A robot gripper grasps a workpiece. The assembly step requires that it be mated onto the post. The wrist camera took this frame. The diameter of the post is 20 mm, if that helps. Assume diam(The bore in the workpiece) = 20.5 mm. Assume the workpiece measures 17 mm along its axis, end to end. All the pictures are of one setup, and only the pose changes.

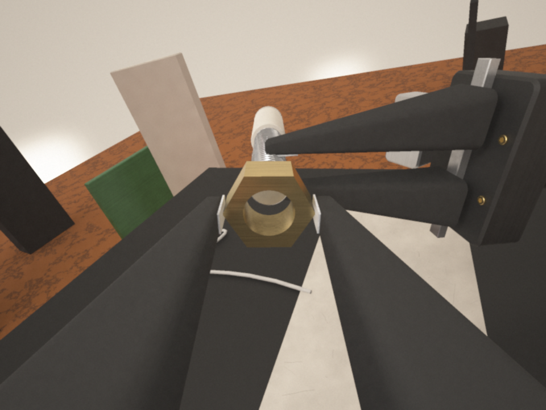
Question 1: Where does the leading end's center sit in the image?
[268, 195]
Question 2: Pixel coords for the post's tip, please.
[268, 187]

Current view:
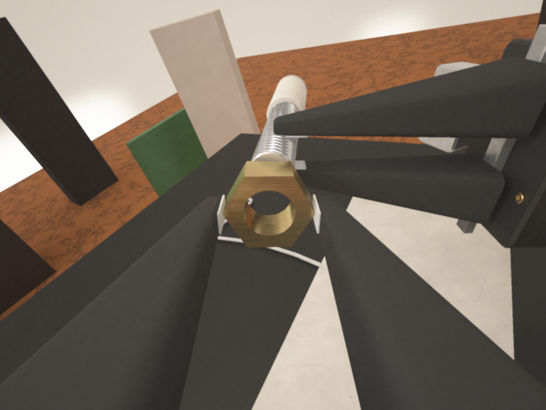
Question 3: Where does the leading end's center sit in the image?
[268, 195]
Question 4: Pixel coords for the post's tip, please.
[270, 172]

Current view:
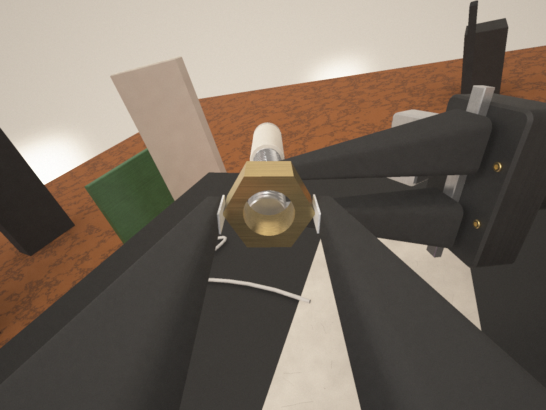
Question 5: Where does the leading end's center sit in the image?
[268, 195]
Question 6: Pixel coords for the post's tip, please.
[266, 215]

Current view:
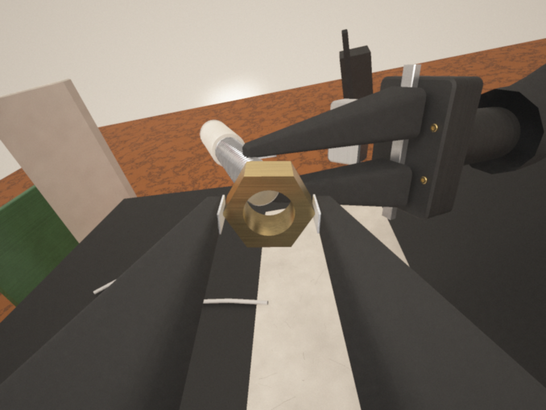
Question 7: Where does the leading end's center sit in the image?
[268, 195]
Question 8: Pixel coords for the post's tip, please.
[261, 187]

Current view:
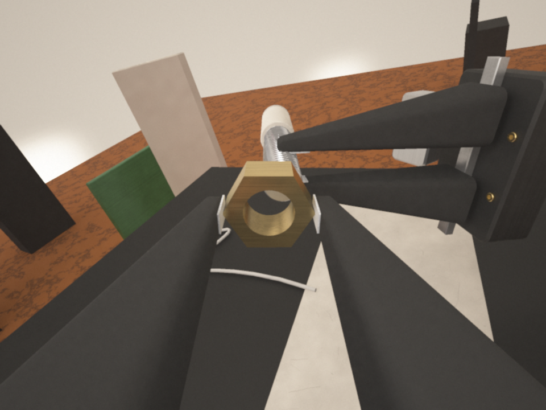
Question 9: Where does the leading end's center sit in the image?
[269, 195]
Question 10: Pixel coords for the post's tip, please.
[282, 184]

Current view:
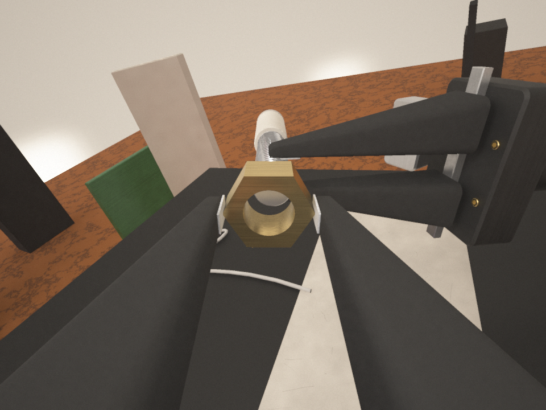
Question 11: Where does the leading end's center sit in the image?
[269, 195]
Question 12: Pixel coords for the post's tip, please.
[272, 189]

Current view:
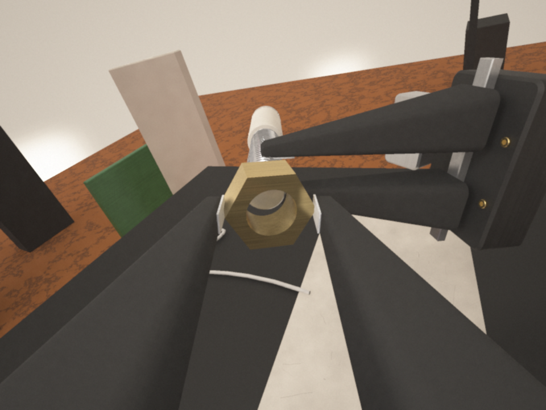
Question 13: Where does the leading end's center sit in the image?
[264, 195]
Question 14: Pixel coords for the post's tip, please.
[264, 191]

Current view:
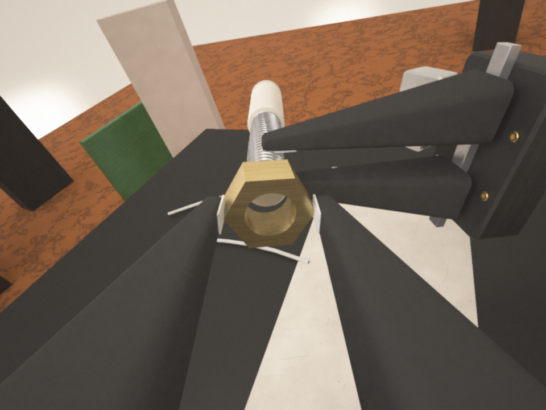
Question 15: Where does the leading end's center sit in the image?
[265, 193]
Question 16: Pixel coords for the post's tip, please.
[265, 190]
